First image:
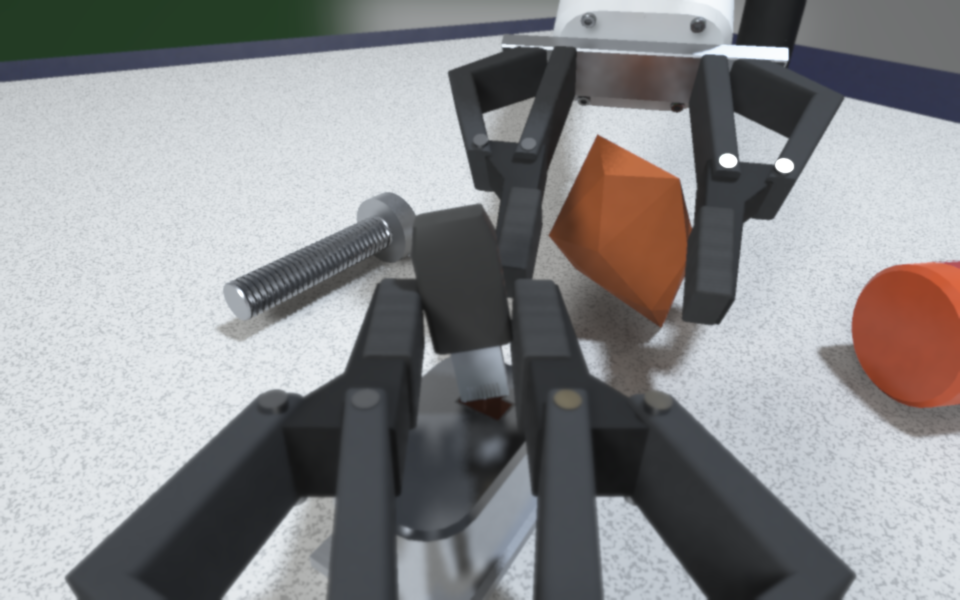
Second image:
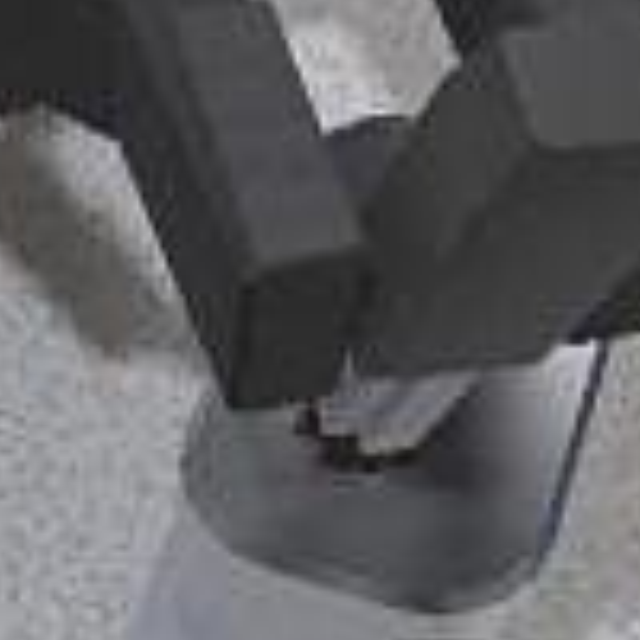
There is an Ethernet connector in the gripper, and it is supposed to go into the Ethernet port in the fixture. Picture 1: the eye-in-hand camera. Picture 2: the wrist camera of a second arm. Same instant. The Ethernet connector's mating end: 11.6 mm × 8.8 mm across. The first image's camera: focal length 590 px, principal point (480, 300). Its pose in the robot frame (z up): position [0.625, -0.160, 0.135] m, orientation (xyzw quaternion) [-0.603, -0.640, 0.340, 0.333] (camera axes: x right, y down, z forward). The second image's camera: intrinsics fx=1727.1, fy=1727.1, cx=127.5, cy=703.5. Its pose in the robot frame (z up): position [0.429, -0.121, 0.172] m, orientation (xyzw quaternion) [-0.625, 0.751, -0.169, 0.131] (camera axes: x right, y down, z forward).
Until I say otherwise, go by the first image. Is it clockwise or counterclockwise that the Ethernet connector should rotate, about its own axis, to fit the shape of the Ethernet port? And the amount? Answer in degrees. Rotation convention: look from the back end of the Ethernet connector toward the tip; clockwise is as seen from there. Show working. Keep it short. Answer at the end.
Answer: Across its tip, its midline runs from (462, 394) to (508, 387)
Matched to the Ethernet port, that would run from (466, 386) to (505, 395)
So it's rolled about 34° counterclockwise
Answer: 34 degrees clockwise
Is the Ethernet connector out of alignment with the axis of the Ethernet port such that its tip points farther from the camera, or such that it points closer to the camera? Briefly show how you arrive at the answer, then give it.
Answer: If it were straight, the Ethernet connector would be seen about 48° from end-on
It's seen about 57° from end-on
Its back end leans 57 - 48 = 9° farther from the camera, so its tip points closer to the camera
Answer: closer
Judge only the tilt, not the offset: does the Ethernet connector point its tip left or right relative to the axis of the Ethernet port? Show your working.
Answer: Tip at (485, 391)
30 mm back along its center line: (461, 280)
If it were straight, that would be at (488, 287)
The difference has a component of 27.0 px left
At about 4.53 px/mm, that's 27.0 / 4.53 = 6.0 mm
Its back end leans asin(6.0 / 30) = 12° that way, so its tip points right
Answer: right
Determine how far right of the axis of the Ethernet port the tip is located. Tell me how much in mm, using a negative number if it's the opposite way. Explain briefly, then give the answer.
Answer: Tip at (485, 391), Ethernet port at (485, 403)
Gap along the axis ≈ 3.9 mm
Pushed straight in, it lands at (484, 402)
Its miss has a component of 0.2 px left
Scale that way ≈ 4.02 px/mm
Offset = 0.2 / 4.02 = 0.0 mm
Answer: 0.0
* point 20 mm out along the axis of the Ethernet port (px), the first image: (487, 338)
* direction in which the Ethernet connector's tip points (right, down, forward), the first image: [0.18, 0.89, 0.42]
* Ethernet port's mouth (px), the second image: (364, 422)
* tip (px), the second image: (371, 399)
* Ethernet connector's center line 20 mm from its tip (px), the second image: (458, 282)
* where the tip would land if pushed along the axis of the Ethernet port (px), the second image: (365, 422)
